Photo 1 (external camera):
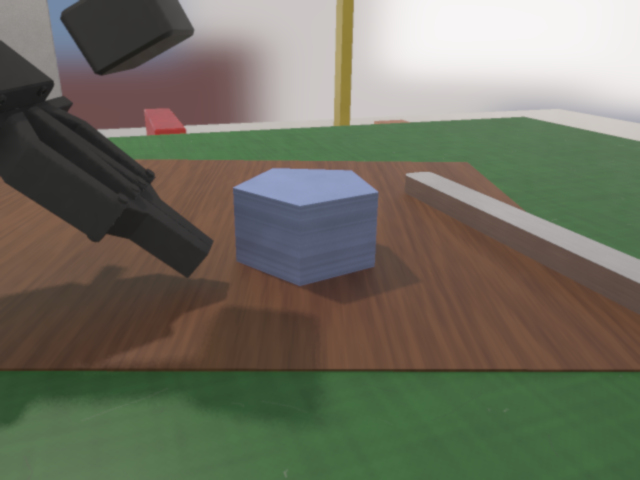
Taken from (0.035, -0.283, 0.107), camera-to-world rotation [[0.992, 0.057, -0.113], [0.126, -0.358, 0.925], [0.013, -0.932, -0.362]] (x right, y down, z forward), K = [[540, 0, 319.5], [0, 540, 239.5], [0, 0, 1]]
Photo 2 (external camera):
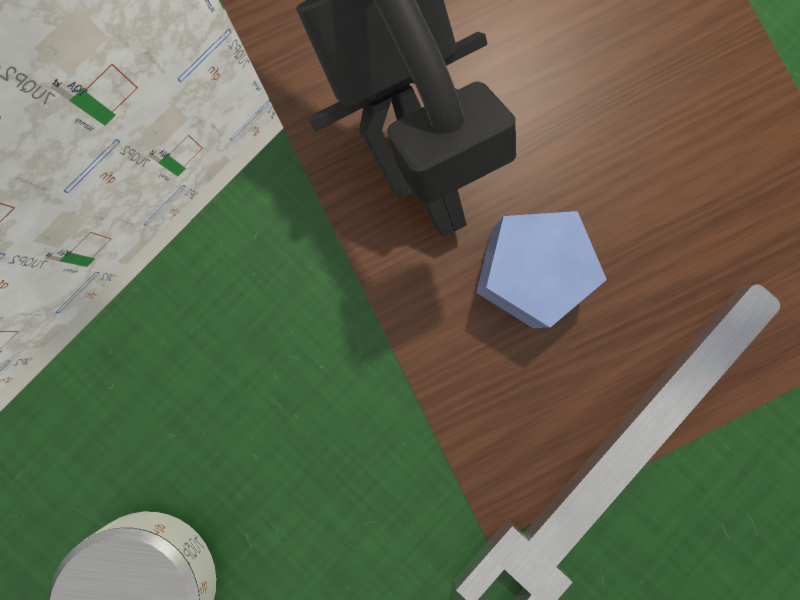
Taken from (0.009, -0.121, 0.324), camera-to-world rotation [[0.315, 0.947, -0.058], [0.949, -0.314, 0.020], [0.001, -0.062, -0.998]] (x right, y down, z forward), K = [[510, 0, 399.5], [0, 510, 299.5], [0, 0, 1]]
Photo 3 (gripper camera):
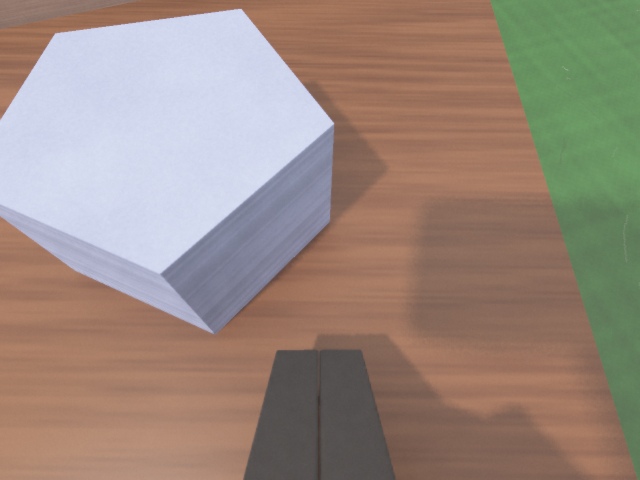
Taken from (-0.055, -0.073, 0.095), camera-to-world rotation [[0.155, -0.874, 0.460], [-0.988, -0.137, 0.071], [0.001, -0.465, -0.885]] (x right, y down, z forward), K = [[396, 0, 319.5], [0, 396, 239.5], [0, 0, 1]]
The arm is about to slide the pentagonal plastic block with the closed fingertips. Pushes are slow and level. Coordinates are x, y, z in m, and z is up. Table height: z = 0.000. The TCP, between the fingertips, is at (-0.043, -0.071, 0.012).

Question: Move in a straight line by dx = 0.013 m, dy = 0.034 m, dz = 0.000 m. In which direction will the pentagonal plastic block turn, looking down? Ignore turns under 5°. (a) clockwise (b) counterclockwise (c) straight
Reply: a

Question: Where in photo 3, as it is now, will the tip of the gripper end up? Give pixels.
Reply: (176, 292)

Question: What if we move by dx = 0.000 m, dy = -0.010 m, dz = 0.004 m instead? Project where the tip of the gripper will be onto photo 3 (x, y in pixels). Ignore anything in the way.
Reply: (370, 386)
